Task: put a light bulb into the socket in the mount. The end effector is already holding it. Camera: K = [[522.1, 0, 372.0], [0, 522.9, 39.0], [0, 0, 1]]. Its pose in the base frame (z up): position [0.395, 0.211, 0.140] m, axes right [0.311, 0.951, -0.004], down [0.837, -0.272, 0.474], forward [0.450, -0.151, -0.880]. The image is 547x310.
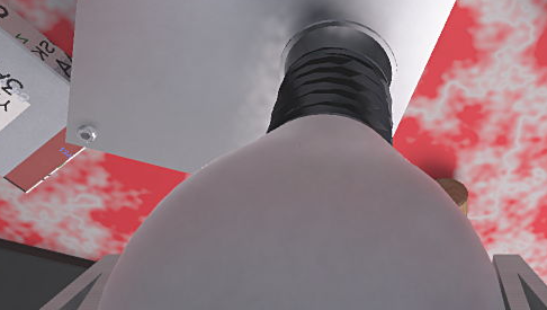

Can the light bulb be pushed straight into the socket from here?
Yes. It's lined up and straight, so push it straight in.
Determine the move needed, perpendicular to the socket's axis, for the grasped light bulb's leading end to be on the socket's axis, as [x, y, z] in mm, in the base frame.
[0.2, -0.1, 0.0]
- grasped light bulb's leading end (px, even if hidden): x=336, y=92
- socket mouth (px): x=338, y=74
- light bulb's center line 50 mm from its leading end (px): x=313, y=283
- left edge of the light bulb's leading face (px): x=285, y=87
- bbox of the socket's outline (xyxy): [284, 26, 391, 117]
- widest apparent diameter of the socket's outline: 108 px
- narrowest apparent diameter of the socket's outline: 91 px
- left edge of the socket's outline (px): x=284, y=68
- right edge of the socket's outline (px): x=391, y=80
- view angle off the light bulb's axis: 34°
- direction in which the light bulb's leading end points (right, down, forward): [0.00, -0.47, 0.88]
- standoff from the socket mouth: 8 mm
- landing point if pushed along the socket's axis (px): x=338, y=73
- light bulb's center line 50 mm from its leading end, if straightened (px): x=313, y=283
